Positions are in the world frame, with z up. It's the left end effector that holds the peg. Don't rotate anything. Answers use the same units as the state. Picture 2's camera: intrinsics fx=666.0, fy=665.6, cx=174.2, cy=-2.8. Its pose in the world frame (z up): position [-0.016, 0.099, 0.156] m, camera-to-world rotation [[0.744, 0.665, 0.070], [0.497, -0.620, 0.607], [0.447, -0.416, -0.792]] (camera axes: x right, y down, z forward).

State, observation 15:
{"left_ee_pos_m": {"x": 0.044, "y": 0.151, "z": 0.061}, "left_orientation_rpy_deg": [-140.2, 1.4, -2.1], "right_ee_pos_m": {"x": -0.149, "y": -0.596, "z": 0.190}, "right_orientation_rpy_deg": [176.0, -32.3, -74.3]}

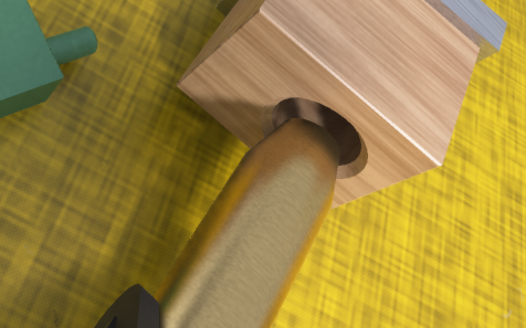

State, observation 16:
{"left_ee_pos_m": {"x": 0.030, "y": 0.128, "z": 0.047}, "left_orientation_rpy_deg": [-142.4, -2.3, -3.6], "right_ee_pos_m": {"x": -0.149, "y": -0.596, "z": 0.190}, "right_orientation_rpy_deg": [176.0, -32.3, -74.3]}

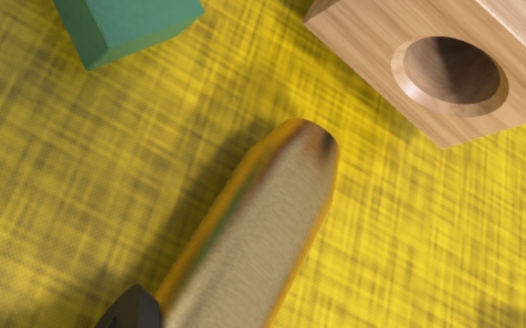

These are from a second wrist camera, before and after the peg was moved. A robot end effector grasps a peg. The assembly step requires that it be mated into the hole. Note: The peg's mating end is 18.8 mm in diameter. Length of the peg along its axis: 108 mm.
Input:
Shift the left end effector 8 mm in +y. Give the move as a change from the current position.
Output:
{"x": 0.000, "y": 0.008, "z": 0.000}
